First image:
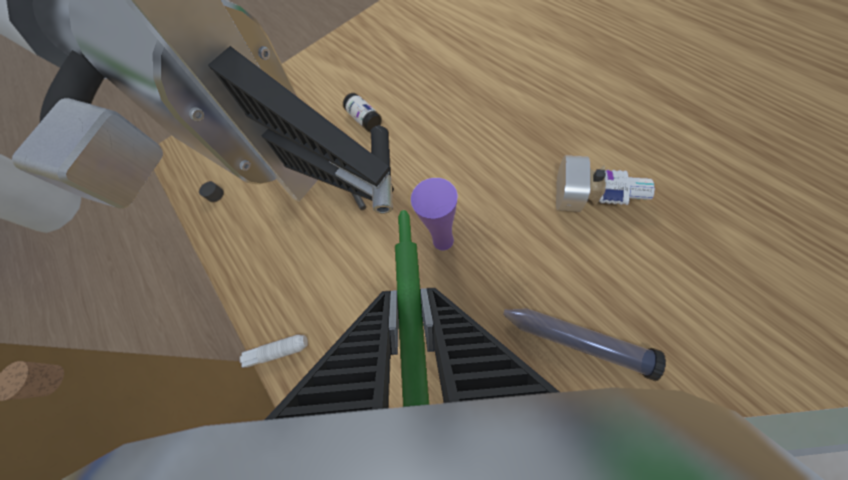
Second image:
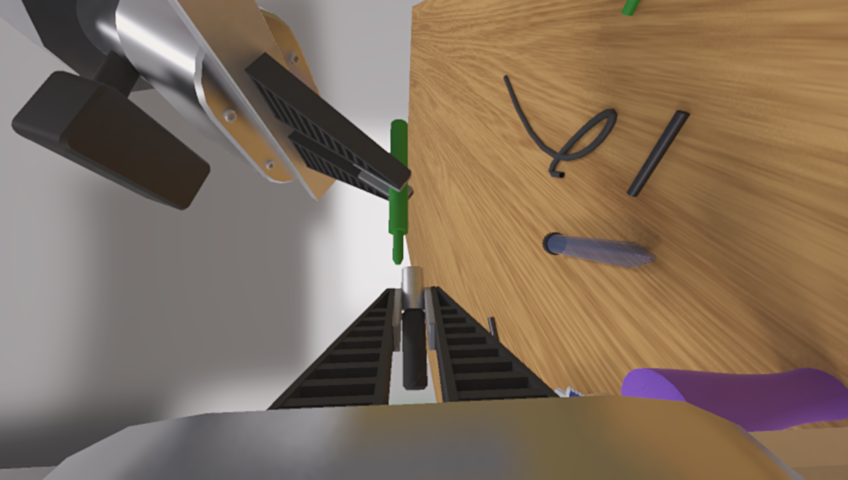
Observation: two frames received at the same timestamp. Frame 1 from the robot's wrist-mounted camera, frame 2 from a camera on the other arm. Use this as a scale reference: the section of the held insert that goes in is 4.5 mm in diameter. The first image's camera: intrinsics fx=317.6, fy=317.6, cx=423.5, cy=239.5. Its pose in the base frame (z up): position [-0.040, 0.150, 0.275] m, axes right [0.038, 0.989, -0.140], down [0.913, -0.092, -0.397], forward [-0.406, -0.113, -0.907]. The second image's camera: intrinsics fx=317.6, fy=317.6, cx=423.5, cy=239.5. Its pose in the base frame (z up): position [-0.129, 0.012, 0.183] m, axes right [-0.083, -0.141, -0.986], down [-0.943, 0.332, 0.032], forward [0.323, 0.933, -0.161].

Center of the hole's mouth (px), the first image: [383, 209]
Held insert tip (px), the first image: [403, 211]
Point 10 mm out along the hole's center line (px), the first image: [384, 233]
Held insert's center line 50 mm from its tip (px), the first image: [412, 353]
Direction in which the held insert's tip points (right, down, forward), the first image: [-0.08, -0.93, 0.35]
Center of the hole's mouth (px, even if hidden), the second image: [412, 268]
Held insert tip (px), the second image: [397, 264]
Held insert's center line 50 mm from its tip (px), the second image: [398, 155]
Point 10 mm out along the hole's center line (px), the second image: [411, 242]
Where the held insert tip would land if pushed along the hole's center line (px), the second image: [397, 275]
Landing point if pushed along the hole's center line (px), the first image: [402, 201]
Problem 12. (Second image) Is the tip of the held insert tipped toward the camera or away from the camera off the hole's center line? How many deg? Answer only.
0°
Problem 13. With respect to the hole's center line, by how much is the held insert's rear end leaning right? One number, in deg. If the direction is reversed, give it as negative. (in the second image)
+1
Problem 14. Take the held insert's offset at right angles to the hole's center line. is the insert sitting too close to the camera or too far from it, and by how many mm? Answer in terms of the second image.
too far from the camera, 8.5 mm
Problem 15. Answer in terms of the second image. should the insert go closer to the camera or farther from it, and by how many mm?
closer to the camera, 8.5 mm
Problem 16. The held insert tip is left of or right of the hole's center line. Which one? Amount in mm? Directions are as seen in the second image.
Left, 5.3 mm
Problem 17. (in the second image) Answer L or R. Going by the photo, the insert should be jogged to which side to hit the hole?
R
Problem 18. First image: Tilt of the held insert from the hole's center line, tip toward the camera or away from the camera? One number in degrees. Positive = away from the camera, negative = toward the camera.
-1
